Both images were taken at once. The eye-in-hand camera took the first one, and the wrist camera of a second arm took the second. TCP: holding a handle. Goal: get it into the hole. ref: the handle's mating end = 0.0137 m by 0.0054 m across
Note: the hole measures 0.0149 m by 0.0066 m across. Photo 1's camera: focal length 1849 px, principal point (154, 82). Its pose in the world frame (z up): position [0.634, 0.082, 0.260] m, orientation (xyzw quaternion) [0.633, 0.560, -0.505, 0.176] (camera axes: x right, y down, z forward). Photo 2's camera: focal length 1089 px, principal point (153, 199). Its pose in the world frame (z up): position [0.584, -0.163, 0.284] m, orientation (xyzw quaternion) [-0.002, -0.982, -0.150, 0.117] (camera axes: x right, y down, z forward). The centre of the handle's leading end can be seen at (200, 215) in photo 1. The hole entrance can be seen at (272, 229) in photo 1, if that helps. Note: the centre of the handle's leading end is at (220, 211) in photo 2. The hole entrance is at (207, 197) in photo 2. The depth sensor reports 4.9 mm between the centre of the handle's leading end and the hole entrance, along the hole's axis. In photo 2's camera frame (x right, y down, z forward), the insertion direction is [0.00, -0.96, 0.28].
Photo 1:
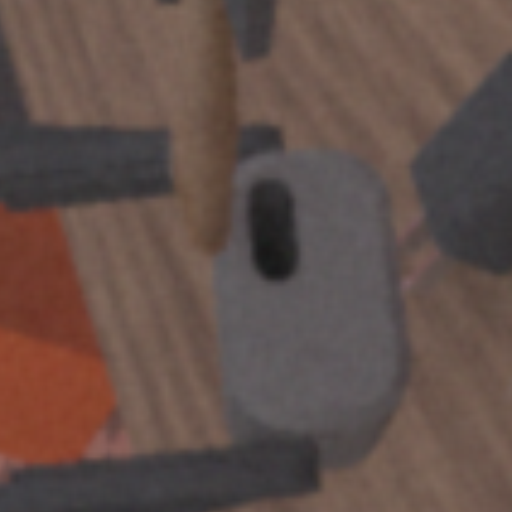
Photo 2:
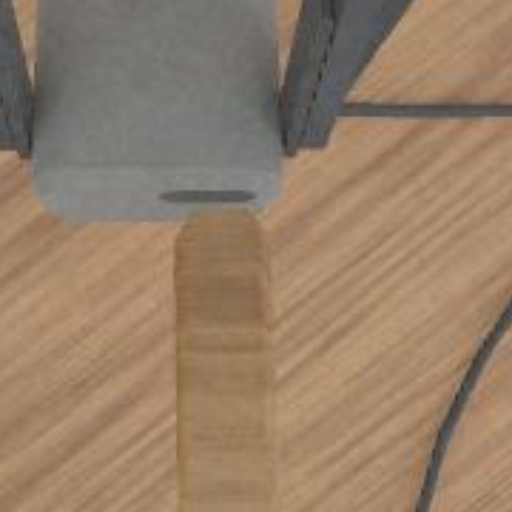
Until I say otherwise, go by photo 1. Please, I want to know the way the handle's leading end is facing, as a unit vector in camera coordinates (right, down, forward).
[0.02, 0.37, 0.93]

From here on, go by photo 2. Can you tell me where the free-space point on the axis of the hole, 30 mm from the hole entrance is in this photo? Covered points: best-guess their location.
(210, 396)

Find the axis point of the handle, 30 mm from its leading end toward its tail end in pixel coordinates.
(226, 425)

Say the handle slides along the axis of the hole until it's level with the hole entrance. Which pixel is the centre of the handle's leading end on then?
(219, 178)

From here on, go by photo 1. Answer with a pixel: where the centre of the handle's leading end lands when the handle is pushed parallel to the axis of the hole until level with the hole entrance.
(200, 226)

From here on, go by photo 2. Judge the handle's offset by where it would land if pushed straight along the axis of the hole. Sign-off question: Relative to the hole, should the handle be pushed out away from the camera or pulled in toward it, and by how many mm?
Out away from the camera, 9.6 mm

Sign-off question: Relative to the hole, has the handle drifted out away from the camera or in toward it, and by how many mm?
In toward the camera, 9.6 mm

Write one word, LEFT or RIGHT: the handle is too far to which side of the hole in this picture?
RIGHT

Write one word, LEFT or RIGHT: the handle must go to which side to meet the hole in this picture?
LEFT

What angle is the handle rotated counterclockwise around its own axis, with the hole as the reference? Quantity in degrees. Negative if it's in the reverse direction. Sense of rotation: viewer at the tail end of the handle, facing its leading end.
11

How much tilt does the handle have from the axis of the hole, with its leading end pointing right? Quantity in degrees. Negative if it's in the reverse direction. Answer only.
-1
